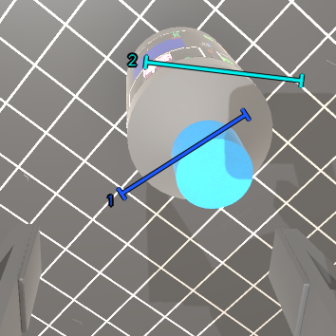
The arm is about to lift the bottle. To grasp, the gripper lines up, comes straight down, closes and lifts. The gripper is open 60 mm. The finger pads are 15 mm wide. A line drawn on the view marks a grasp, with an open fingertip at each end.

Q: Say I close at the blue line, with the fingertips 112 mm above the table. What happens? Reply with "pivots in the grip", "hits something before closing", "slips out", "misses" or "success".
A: success
